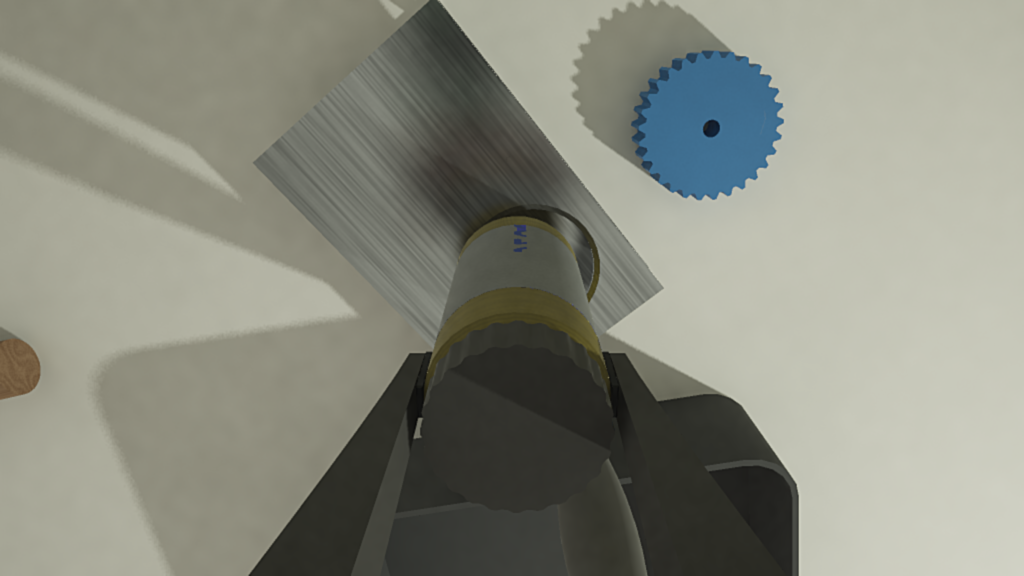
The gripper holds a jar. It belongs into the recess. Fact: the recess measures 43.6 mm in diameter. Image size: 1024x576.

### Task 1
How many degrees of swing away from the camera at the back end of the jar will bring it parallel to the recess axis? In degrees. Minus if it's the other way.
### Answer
0
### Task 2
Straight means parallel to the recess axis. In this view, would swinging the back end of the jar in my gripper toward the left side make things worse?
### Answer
Yes
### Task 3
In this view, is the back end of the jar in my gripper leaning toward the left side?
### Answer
Yes
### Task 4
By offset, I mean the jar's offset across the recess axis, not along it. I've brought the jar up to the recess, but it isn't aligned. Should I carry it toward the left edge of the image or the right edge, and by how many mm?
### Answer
The right edge, 5.4 mm
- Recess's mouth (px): (532, 270)
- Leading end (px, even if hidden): (517, 273)
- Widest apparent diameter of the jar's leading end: 109 px
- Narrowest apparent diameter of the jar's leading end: 103 px
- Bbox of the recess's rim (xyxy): [470, 210, 594, 327]
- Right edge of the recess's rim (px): (593, 260)
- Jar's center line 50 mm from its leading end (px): (517, 333)
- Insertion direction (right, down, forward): [-0.04, -0.35, 0.94]
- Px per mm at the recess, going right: 2.9
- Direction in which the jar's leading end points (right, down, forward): [0.00, -0.35, 0.94]
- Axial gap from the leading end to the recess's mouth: 2.0 mm
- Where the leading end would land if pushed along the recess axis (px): (517, 272)
